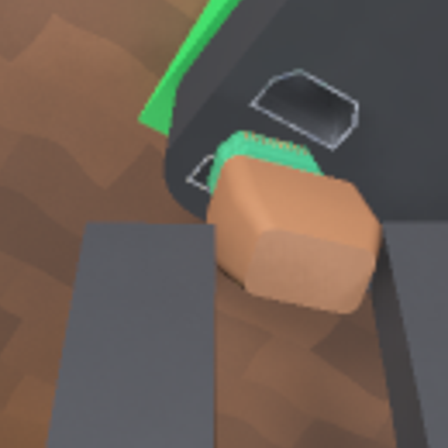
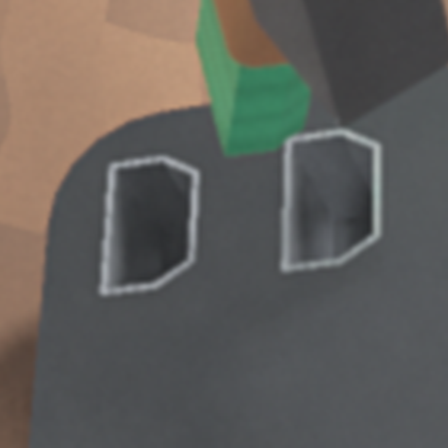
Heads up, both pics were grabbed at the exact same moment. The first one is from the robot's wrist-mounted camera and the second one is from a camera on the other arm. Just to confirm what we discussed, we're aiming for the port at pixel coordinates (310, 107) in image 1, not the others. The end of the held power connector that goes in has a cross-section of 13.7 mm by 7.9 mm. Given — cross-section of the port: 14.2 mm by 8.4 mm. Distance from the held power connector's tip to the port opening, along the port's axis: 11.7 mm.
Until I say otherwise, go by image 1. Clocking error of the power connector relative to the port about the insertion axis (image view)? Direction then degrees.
CCW 15 deg
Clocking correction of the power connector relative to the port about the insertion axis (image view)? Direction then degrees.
CW 15 deg
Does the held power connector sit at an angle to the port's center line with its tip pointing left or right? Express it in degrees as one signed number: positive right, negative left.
-10
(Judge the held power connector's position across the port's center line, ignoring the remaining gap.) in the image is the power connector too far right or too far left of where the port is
too far left
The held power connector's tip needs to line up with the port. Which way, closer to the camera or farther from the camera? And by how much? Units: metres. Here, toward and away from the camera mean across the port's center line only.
closer, 0.001 m
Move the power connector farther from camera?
No
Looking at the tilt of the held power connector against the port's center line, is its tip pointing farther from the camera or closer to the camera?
farther
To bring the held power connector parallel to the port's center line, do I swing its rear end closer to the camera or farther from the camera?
farther
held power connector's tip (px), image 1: (263, 164)
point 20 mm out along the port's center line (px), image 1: (313, 202)
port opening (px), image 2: (331, 197)
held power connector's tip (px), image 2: (250, 94)
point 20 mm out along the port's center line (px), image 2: (269, 81)
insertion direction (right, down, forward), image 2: [0.40, 0.51, 0.76]
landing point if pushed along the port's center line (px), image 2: (286, 160)
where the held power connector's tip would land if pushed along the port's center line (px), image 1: (265, 112)
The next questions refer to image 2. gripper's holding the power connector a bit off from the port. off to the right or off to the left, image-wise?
to the left
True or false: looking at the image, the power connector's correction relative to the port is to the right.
True
